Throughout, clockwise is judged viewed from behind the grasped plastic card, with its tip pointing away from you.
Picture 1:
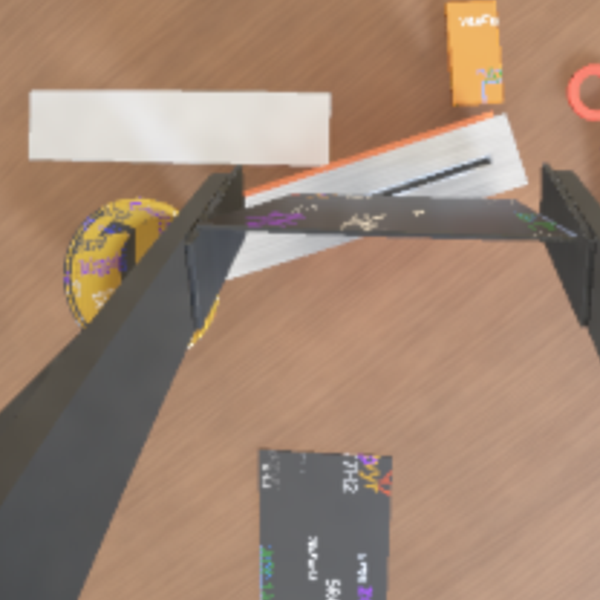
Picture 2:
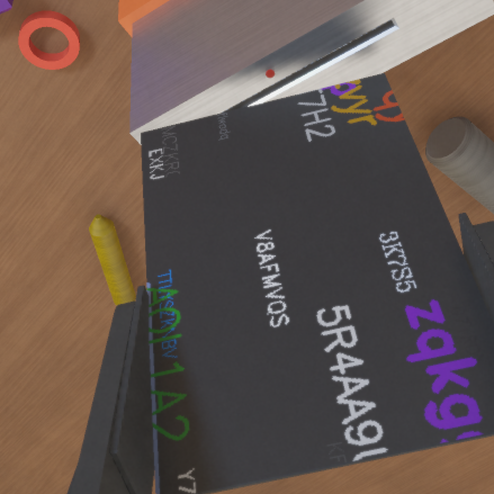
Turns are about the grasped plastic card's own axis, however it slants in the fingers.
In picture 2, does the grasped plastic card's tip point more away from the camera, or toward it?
away
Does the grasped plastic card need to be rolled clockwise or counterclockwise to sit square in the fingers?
counterclockwise
